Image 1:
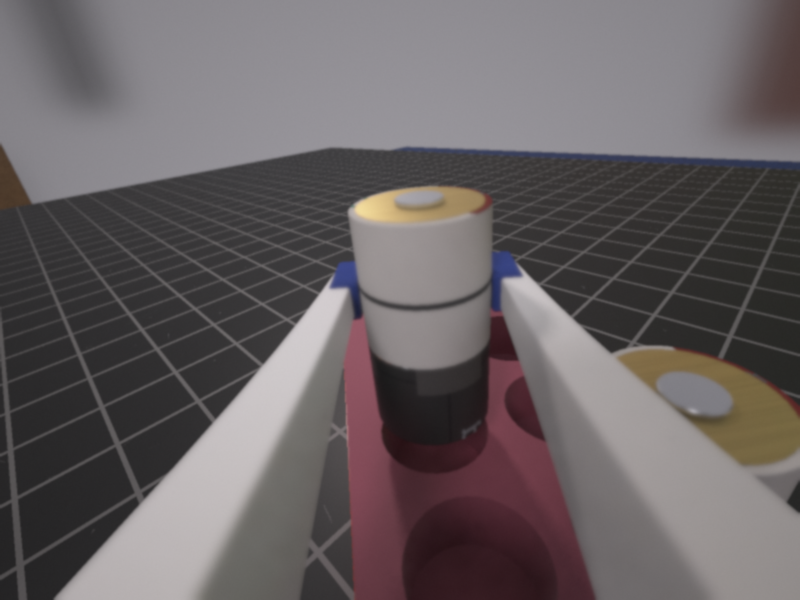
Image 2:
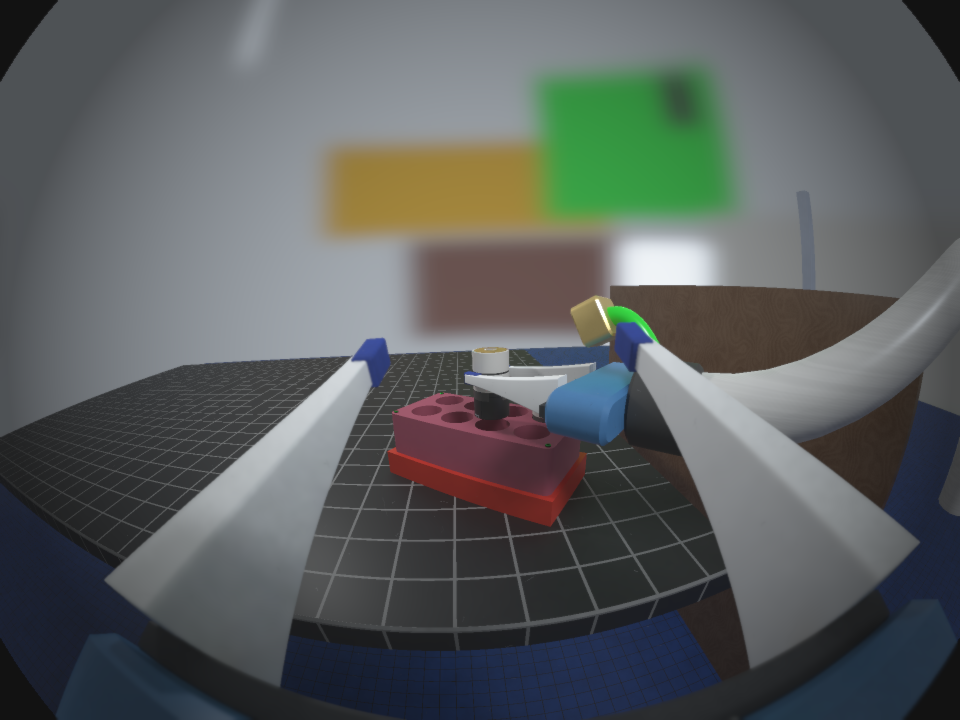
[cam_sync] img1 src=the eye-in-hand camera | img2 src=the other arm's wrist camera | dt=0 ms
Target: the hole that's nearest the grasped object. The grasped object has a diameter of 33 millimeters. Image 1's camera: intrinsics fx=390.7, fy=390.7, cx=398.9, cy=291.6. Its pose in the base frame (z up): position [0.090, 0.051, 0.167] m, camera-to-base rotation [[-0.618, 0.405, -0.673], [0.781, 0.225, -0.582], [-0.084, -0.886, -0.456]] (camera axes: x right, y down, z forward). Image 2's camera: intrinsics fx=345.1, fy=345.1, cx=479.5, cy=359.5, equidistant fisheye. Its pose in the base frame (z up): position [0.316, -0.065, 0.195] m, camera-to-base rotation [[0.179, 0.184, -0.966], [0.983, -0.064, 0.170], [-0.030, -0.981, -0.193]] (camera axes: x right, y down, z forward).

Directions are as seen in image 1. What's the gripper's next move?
It's lined up and straight, so guide it straight in.

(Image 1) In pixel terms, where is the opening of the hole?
(434, 427)

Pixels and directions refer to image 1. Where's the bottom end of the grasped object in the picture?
(432, 402)

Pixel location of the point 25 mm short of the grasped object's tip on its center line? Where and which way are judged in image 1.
(427, 332)

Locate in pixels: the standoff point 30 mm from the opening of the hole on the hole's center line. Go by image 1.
(429, 349)

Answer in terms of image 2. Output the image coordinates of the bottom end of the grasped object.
(492, 414)

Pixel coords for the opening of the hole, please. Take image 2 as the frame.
(492, 424)

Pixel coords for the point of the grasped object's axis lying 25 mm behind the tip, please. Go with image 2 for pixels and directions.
(491, 388)

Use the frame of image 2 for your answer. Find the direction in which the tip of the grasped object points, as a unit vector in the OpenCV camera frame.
[0.03, 0.98, 0.20]

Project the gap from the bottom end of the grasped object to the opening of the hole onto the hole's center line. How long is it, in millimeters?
10.3 mm

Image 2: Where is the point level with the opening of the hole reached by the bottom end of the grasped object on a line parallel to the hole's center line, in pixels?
(492, 424)

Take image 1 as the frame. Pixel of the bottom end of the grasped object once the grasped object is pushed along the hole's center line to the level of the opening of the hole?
(434, 427)
